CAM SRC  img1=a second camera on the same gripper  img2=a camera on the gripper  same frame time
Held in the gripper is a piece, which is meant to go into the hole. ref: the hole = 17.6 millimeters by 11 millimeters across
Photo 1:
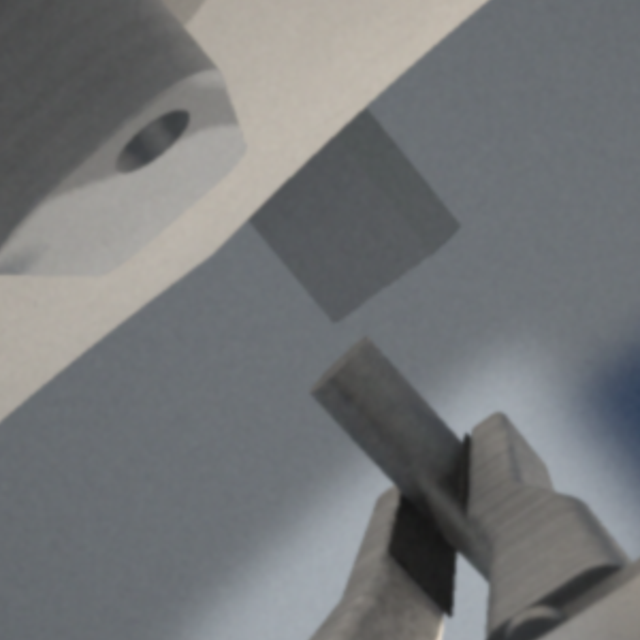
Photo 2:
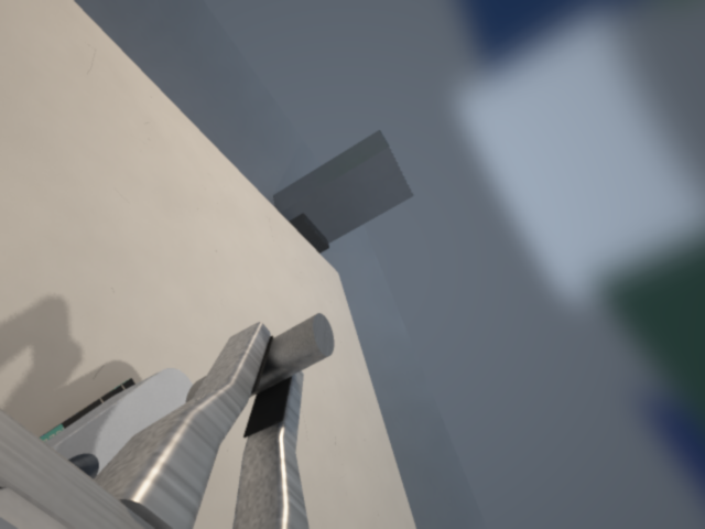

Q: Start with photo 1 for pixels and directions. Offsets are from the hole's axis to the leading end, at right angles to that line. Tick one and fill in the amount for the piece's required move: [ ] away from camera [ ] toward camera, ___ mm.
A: Toward camera, 17 mm
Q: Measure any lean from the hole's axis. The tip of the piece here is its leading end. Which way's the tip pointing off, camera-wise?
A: Away from the camera.
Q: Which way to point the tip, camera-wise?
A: Toward the camera.
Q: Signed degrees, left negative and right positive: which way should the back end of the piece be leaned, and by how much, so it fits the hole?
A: -2°
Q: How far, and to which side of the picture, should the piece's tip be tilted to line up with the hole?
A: 2° to the right
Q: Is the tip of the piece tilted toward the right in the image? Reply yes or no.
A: no
